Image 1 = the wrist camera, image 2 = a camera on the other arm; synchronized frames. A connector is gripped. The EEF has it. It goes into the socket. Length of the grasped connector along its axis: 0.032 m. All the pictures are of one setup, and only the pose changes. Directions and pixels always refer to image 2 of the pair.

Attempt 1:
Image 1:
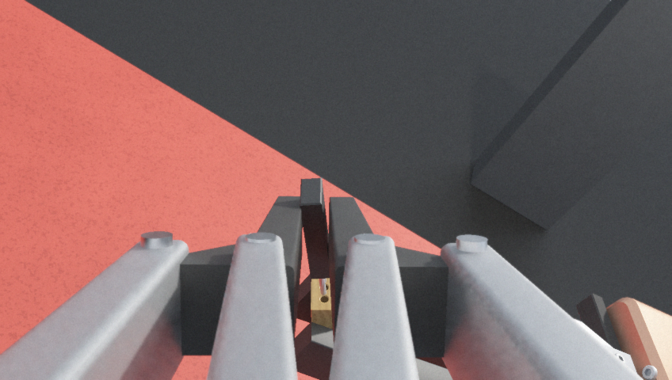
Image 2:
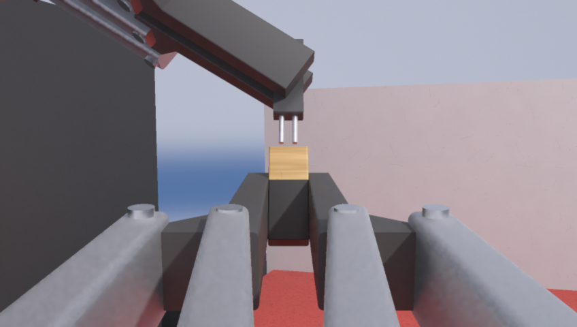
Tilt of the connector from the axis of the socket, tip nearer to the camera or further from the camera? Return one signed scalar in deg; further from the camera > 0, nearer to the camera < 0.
-3

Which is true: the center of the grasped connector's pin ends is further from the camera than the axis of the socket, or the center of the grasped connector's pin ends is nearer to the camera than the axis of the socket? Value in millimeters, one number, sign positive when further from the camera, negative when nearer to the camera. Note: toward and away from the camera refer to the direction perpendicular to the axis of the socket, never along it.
0.1

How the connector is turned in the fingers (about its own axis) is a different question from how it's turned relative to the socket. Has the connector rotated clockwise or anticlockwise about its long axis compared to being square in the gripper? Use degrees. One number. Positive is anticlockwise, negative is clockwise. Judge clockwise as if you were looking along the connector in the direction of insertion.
0
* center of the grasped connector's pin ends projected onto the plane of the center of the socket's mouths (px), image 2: [288, 151]
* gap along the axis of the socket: 2.5 mm

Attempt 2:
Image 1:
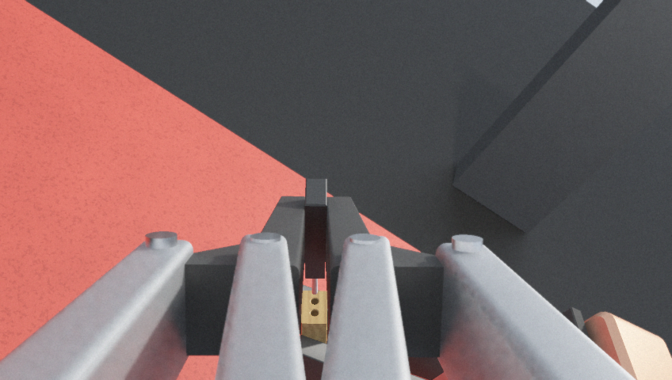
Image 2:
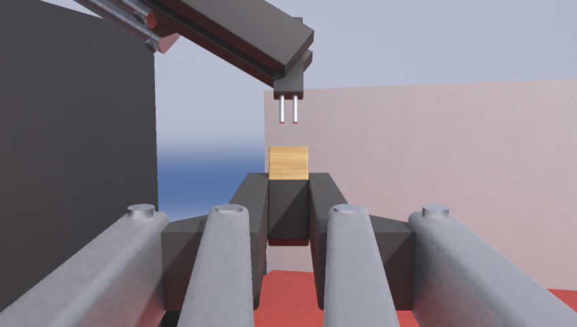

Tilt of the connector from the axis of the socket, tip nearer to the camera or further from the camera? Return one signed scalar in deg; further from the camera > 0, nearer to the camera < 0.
0

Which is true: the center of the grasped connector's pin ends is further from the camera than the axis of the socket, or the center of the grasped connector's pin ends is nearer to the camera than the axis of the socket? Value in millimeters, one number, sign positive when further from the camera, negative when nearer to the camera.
0.0

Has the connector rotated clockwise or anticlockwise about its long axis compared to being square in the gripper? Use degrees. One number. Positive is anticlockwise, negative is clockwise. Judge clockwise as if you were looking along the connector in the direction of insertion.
0
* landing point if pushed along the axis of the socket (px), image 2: [288, 151]
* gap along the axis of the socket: 8.3 mm

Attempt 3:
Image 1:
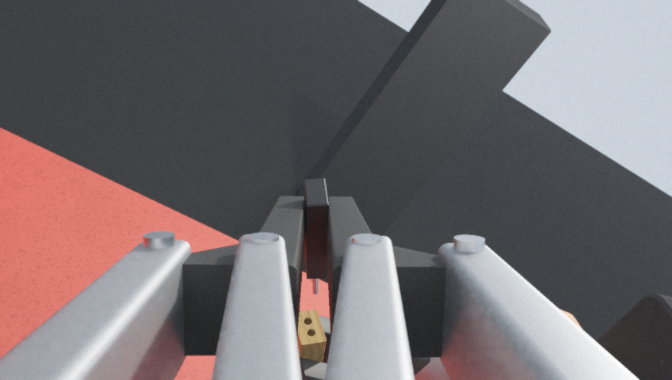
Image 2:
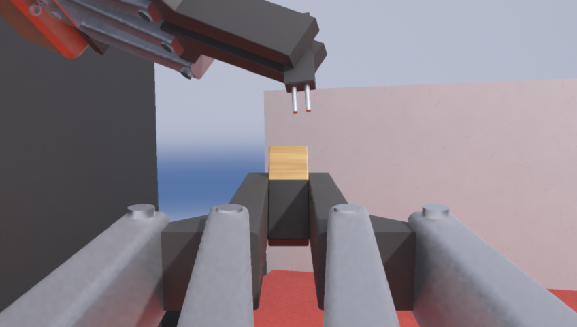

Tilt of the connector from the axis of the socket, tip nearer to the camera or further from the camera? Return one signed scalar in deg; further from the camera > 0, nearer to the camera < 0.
-6

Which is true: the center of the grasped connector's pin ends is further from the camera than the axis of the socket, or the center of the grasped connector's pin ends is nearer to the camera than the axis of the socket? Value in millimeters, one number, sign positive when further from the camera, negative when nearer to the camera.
-1.1

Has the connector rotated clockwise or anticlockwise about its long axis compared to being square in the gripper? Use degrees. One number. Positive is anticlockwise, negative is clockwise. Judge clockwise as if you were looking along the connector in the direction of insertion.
6
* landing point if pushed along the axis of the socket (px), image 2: [302, 149]
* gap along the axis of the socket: 10.9 mm

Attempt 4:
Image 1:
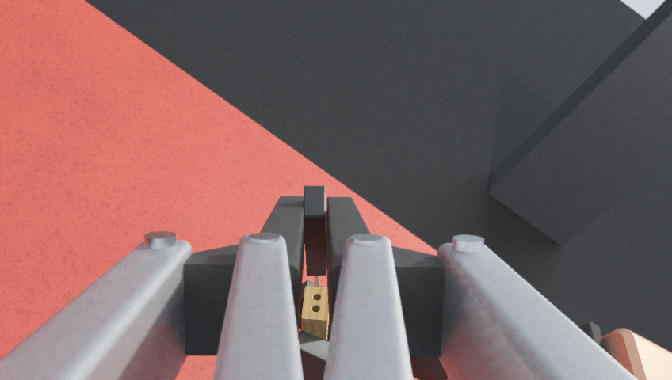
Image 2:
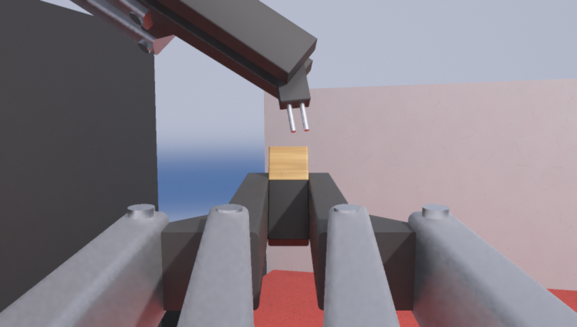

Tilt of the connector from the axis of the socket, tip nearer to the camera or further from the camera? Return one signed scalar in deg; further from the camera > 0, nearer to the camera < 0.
-1

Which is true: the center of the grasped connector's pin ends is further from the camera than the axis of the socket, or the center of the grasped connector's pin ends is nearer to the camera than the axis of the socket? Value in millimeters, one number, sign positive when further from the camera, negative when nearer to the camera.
0.1

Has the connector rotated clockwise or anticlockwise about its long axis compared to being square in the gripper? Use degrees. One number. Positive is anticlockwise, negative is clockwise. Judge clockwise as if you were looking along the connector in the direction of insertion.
0
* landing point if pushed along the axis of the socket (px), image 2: [300, 151]
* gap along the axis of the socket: 5.9 mm
